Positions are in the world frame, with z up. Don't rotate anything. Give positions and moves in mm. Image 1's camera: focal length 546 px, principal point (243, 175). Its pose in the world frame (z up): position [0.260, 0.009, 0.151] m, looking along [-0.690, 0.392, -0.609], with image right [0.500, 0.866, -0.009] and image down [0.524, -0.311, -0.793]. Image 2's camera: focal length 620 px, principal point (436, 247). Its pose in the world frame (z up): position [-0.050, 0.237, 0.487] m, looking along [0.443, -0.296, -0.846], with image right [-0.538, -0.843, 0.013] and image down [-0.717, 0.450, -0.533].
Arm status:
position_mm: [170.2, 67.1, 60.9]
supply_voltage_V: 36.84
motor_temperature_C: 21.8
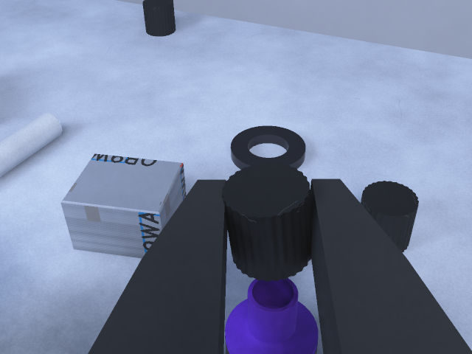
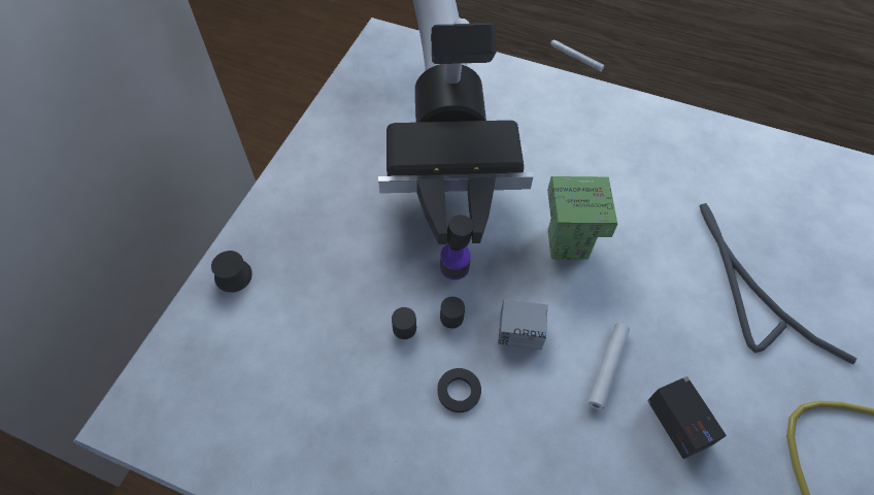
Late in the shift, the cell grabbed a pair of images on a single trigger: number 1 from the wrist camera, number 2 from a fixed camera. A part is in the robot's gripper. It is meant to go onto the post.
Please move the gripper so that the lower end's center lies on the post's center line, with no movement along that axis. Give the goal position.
[172.2, 66.4, 60.9]
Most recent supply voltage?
36.84 V
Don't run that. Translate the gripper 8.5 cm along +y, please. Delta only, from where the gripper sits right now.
[0.0, 85.0, 0.0]
